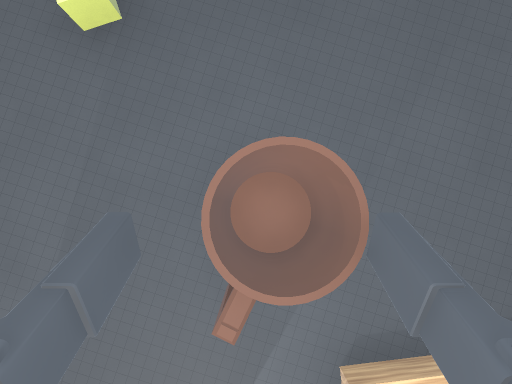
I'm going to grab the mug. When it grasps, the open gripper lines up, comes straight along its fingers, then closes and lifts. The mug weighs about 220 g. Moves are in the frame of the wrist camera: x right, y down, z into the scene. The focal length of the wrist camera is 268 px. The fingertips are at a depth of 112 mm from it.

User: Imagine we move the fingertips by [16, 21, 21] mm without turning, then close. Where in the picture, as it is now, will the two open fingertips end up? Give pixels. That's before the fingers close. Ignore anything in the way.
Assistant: [187, 270] and [384, 270]

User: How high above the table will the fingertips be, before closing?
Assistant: 84 mm

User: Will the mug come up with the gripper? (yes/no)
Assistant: yes
